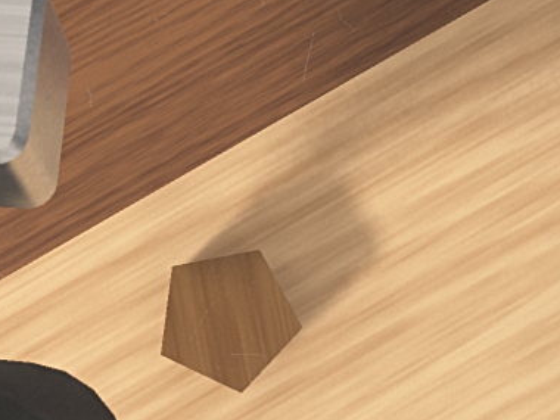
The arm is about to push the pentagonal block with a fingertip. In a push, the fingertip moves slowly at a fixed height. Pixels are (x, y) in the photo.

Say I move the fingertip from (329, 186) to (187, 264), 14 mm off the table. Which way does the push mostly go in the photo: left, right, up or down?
left

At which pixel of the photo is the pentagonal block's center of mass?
(228, 317)

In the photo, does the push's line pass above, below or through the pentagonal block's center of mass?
Above it

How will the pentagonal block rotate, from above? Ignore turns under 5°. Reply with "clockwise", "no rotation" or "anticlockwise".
anticlockwise
